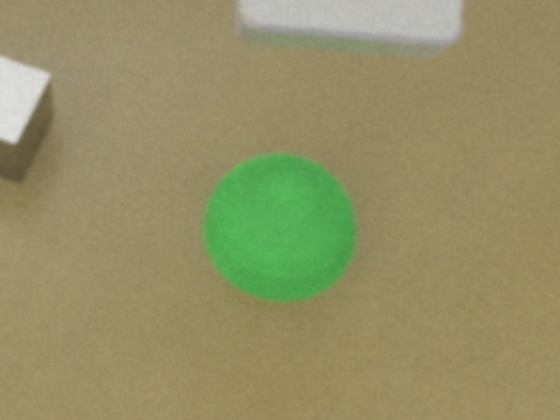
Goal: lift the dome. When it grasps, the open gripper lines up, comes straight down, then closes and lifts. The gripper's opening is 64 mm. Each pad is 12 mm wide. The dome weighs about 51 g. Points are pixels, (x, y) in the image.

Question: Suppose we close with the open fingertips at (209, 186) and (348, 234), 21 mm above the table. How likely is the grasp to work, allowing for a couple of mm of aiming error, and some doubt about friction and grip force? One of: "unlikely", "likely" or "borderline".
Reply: unlikely
